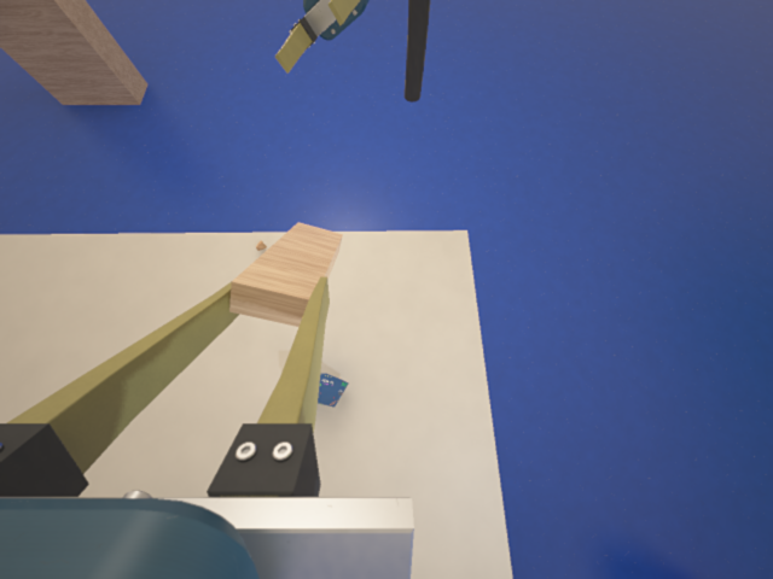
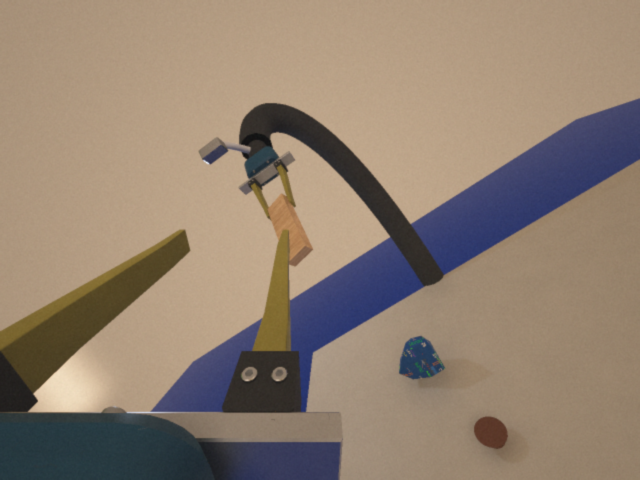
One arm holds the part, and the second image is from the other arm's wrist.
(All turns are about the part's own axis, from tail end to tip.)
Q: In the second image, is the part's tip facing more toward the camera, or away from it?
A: toward
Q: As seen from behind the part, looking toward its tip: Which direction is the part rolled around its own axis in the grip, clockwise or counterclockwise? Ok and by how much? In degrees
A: clockwise, 16°
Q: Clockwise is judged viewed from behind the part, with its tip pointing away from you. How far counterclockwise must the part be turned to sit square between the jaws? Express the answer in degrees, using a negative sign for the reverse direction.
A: 16
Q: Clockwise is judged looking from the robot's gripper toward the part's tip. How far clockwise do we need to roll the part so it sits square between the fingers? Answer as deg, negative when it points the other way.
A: -16
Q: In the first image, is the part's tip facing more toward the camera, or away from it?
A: away
